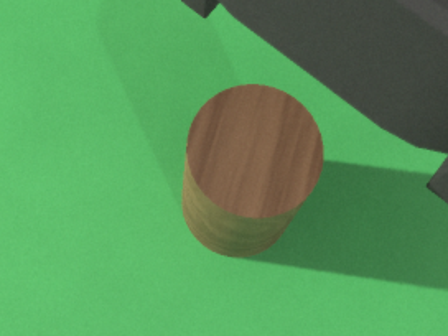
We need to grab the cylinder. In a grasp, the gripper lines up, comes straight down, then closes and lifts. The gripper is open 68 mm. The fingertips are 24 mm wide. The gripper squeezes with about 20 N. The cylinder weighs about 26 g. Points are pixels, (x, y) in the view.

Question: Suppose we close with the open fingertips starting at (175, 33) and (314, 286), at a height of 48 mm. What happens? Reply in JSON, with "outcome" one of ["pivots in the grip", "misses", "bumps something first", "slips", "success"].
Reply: {"outcome": "success"}
